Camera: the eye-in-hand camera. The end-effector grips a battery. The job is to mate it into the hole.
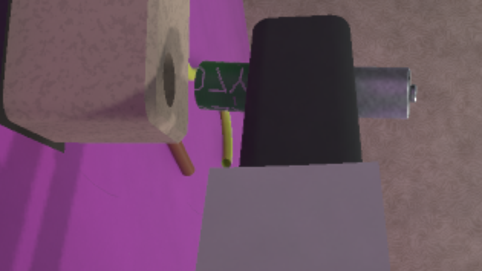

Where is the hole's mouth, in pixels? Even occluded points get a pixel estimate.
x=169, y=79
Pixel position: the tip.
x=201, y=85
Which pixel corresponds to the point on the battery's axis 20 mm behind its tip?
x=293, y=89
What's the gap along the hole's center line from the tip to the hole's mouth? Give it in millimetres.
7.9 mm
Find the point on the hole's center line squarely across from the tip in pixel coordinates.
x=204, y=79
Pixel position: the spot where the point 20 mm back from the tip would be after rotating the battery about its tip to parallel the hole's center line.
x=294, y=81
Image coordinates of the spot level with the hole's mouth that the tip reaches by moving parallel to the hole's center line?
x=165, y=85
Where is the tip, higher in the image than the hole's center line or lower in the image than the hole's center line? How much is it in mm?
Lower, 1.3 mm
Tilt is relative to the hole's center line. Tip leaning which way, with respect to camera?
Away from the camera.
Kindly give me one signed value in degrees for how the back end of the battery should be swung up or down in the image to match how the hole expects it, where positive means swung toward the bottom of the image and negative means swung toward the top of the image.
-5°
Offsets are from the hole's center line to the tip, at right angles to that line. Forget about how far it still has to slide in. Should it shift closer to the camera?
No
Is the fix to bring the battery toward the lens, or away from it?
Away from the lens, 4.6 mm.
